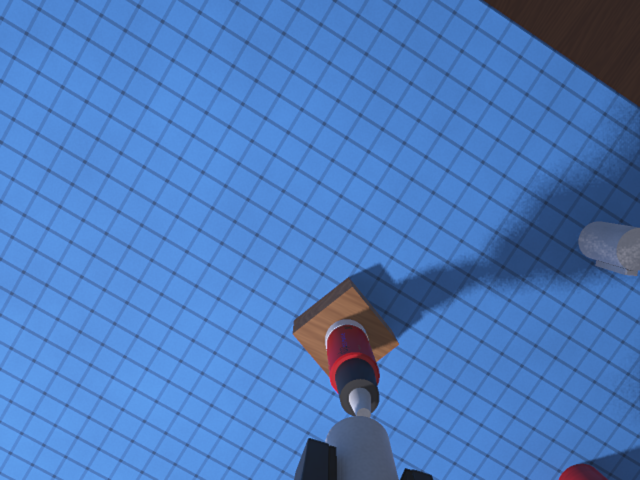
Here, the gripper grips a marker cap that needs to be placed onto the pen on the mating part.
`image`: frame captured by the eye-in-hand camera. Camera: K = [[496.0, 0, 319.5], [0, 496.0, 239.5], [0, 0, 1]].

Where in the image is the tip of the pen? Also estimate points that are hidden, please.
(363, 414)

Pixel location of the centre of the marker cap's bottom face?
(357, 443)

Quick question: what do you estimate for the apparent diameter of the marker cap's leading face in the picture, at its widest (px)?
64 px

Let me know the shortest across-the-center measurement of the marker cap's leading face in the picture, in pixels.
54 px

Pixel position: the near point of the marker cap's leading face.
(351, 415)

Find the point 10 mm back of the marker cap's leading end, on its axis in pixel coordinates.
(360, 469)

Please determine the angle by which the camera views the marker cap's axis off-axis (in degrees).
38°

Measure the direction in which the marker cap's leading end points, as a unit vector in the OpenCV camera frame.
[-0.02, -0.26, 0.96]

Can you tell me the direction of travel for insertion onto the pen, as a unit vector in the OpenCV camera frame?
[-0.02, -0.13, 0.99]

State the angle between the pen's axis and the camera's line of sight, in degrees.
28°

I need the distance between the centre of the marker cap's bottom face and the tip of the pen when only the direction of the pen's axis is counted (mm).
9.2 mm

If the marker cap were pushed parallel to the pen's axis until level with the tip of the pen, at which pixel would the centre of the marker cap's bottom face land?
(354, 426)

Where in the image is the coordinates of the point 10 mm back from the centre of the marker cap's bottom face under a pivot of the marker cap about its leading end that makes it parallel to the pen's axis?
(361, 464)

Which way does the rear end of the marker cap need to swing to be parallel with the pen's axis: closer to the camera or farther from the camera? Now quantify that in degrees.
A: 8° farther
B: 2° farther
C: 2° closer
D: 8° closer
D

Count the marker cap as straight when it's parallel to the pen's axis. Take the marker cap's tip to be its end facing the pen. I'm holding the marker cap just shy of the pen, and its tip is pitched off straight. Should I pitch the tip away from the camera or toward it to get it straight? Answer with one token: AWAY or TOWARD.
AWAY

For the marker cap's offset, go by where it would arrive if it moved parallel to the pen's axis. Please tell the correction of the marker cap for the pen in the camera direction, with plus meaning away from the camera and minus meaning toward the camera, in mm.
-2.8 mm

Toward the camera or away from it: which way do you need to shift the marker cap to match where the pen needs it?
Toward

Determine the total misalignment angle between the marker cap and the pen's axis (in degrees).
8°
